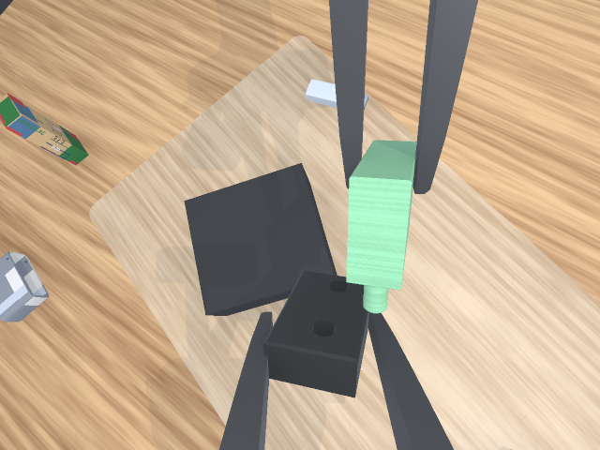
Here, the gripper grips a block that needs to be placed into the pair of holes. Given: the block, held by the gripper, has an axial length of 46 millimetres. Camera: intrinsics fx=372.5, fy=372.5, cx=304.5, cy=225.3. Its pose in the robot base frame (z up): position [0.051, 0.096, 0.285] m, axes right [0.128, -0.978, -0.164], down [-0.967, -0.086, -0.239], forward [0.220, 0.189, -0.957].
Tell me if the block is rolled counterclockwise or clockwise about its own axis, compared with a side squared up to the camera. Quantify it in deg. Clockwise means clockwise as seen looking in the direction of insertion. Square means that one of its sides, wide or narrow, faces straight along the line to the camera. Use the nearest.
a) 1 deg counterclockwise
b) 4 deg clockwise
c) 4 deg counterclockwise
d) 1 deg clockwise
b
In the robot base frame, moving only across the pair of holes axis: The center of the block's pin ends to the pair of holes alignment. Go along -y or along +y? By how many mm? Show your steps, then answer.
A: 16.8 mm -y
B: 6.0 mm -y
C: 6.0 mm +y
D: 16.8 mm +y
Move right ≈ -16.7 mm, along [0.03, -1.00, -0.04]
Move to the far side ≈ 1.6 mm, along [0.62, 0.05, -0.78]
y: -16.7 × -1.0 + 1.6 × 0.05 = 16.8 mm
Final answer: D
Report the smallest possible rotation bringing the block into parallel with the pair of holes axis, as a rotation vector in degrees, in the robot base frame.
[1, 0, -1]
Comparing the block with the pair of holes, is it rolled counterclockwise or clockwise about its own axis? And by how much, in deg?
clockwise, 1 deg
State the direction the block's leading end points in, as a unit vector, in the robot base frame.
[-0.78, -0.02, -0.62]
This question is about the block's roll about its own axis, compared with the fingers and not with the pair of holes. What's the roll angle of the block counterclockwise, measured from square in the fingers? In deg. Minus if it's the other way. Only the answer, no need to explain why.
-7
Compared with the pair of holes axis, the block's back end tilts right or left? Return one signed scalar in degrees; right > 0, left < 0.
-1
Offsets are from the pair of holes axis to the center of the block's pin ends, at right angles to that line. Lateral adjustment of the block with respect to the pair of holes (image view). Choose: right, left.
Left
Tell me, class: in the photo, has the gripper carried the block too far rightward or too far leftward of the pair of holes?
It has carried it too far rightward.
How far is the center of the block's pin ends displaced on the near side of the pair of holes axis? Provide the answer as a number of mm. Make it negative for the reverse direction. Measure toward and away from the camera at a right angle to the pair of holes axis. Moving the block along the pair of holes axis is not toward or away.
1.6
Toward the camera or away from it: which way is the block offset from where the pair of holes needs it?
Toward
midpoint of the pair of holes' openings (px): (331,305)
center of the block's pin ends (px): (379,284)
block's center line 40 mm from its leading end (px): (387,174)
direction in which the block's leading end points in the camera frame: [0.02, 0.91, 0.42]
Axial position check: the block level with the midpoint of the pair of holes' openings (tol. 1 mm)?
no
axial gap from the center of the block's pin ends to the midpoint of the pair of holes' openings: 12.0 mm
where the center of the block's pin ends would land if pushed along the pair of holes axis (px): (377,312)
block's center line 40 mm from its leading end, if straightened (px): (390,175)
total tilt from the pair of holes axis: 1 deg
